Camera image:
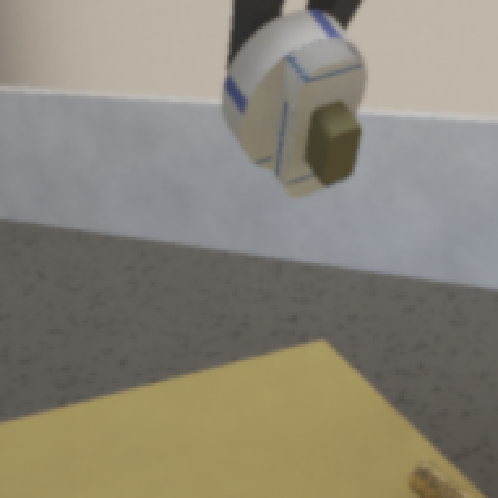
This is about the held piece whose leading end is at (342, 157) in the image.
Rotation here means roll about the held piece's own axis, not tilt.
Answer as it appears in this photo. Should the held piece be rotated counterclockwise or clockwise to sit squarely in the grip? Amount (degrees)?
Clockwise, 26°

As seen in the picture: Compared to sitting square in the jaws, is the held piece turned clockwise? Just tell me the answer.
No
